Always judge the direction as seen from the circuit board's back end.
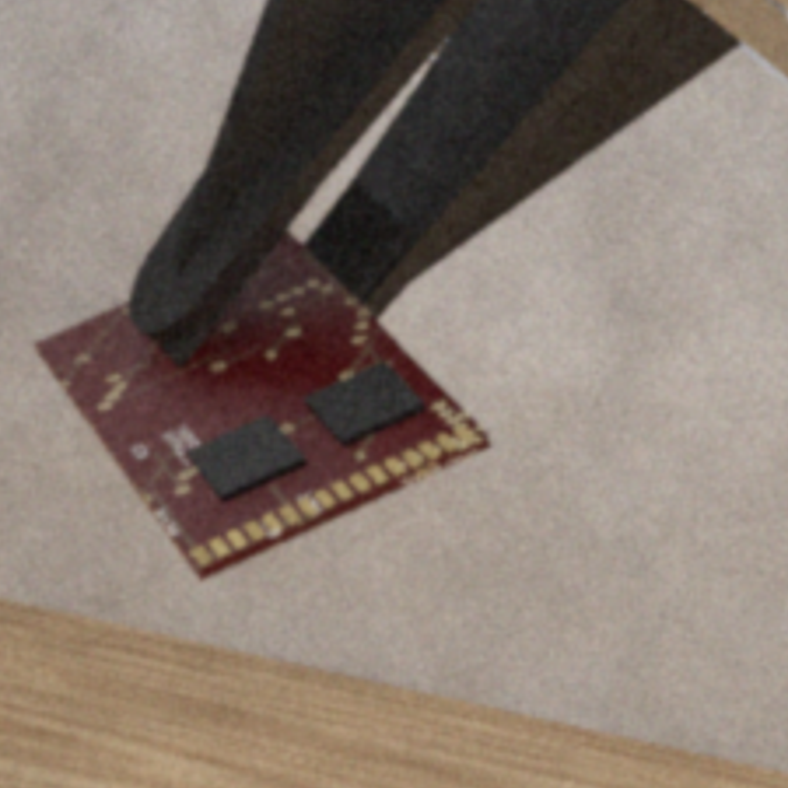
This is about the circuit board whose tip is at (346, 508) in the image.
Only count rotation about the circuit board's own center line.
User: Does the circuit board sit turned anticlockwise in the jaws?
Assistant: Yes
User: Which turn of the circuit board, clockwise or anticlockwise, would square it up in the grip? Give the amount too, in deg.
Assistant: 32.0 degrees clockwise
